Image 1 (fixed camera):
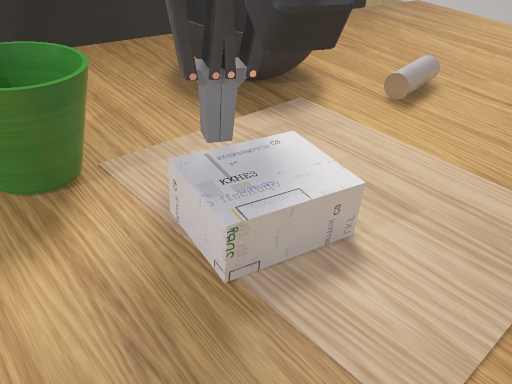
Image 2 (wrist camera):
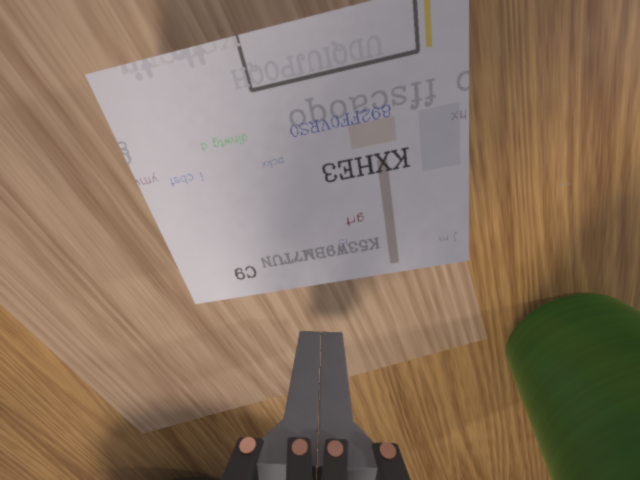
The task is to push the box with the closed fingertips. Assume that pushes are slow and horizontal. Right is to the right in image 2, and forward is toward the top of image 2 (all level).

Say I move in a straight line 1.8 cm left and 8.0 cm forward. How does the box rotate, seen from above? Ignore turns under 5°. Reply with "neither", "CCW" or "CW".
CW
